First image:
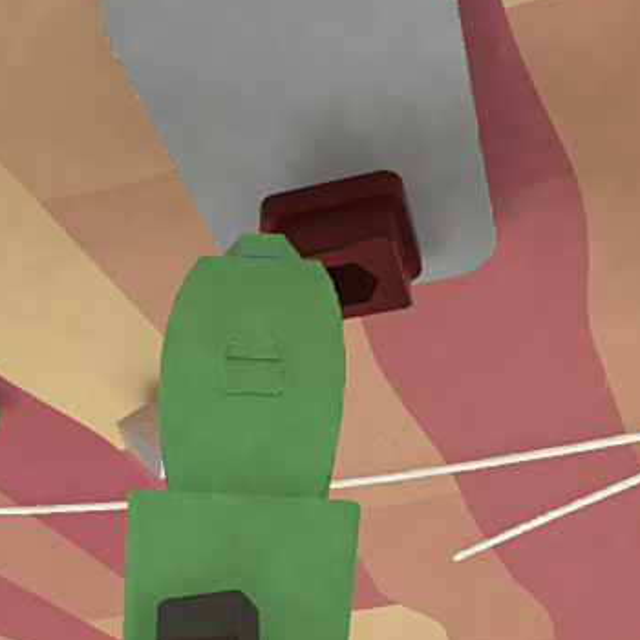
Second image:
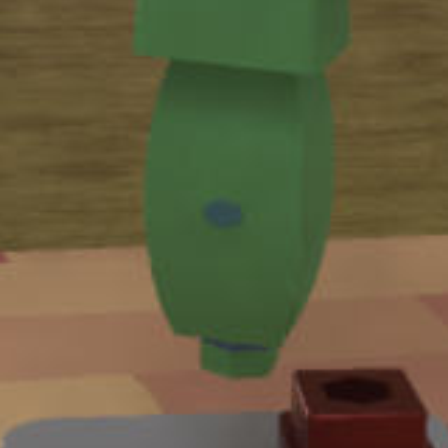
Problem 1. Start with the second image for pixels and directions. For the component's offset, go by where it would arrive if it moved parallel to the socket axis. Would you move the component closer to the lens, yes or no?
No
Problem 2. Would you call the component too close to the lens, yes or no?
Yes
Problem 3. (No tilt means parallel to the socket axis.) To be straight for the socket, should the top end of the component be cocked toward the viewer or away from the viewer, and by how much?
Away from the viewer, 2°
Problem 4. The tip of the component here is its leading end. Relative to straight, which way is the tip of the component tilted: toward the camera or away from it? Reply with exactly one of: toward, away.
away
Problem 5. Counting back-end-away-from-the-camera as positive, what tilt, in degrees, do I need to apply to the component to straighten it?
2 degrees
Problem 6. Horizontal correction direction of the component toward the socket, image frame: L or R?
R
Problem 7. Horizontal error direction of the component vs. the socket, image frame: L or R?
L
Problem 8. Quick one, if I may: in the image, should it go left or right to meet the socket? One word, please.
right
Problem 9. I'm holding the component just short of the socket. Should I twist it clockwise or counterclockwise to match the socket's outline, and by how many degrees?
Counterclockwise, 19 degrees.
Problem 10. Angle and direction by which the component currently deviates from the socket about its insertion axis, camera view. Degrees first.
19° clockwise
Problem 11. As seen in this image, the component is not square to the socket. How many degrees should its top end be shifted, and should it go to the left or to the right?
2 degrees, to the left
